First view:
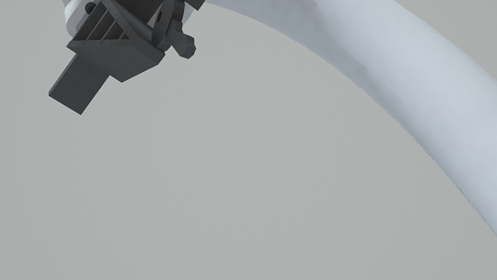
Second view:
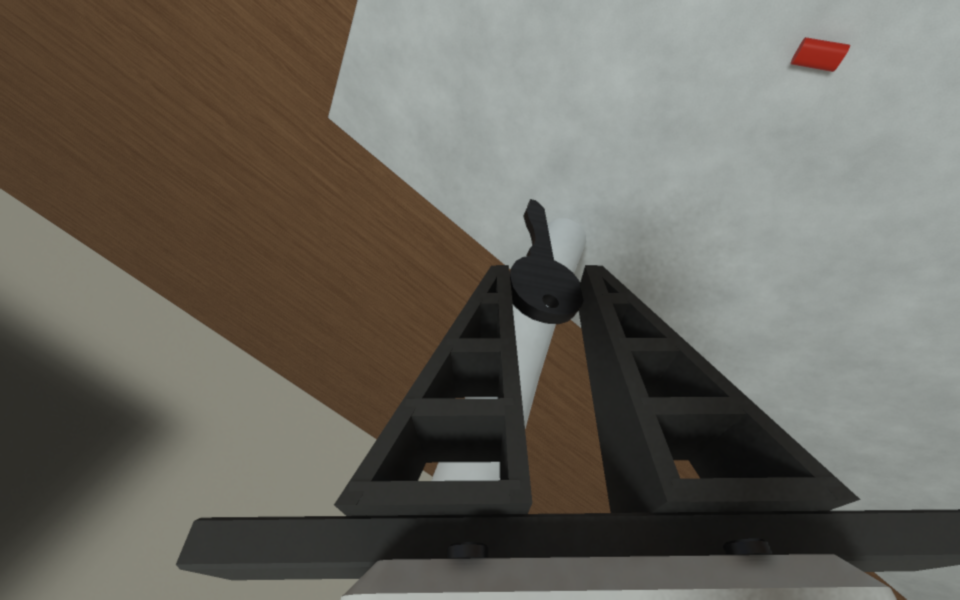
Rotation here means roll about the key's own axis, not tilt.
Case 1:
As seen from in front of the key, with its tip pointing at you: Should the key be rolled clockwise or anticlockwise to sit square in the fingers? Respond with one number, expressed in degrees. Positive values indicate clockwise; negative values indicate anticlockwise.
15
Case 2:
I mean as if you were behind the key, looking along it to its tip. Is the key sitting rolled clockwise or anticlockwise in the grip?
Clockwise
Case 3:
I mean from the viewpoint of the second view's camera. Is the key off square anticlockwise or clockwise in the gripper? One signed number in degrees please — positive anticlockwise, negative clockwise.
-15
